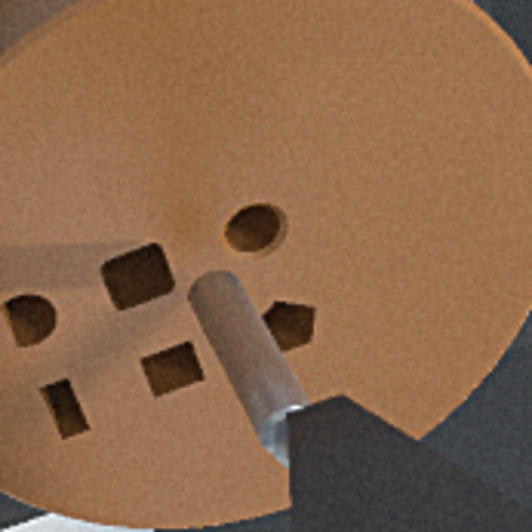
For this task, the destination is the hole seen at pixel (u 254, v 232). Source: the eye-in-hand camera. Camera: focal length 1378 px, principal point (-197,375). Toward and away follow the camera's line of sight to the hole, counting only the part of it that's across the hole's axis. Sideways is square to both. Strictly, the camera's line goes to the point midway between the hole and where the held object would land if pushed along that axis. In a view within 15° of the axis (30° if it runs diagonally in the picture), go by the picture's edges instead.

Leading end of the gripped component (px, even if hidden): (212,289)
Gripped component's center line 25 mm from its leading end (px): (278,410)
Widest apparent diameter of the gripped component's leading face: 44 px
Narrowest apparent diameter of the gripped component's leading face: 33 px
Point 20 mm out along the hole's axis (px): (303,316)
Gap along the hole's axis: 7.2 mm
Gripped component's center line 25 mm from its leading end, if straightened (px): (272,407)
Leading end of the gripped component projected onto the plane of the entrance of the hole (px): (198,260)
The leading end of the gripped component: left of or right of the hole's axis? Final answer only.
Left
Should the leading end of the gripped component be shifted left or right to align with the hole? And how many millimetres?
Right, 7.8 mm
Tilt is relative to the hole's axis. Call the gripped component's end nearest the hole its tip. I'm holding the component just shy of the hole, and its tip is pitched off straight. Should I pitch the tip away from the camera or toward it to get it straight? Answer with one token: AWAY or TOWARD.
AWAY
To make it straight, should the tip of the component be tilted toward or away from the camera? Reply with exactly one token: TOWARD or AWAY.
AWAY
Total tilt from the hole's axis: 2 deg
